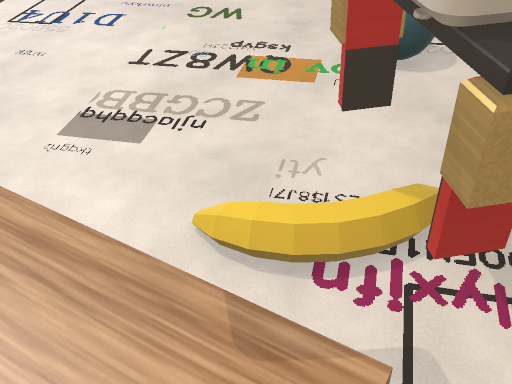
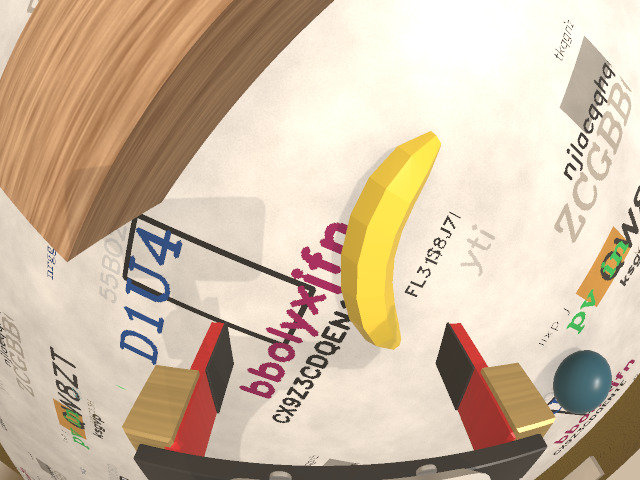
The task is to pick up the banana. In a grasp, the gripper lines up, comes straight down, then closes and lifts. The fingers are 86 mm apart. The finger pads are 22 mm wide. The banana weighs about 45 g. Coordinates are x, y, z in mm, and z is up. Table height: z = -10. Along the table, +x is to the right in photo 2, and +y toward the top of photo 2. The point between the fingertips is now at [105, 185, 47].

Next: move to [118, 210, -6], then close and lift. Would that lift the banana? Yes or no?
Yes

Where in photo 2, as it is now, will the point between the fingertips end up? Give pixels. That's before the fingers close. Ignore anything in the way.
[358, 239]

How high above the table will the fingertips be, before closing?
4 mm

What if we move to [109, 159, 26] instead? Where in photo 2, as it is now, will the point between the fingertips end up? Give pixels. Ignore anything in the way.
[341, 360]

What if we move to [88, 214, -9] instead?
[299, 231]

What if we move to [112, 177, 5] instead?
[346, 306]
